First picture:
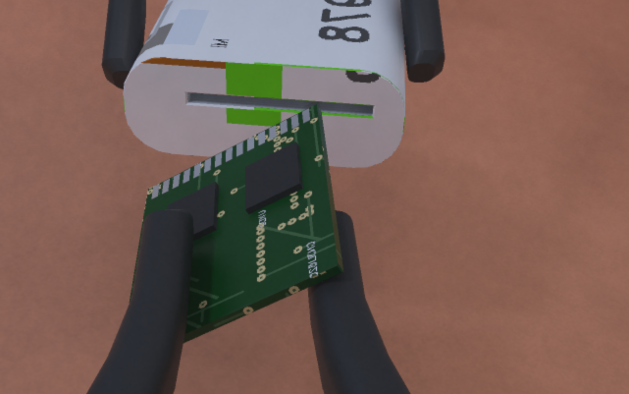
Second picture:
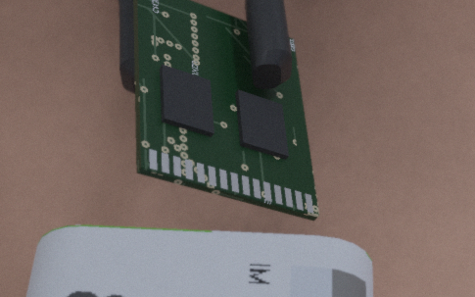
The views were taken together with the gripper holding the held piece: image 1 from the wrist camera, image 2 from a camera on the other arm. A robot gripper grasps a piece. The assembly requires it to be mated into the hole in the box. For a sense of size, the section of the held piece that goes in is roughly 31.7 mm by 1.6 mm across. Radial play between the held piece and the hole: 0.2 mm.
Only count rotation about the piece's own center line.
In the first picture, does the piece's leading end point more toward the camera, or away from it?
away
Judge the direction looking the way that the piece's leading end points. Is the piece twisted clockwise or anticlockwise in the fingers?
anticlockwise
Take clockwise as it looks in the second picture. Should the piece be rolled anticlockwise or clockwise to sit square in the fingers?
anticlockwise
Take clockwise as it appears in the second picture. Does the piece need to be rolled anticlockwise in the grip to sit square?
yes
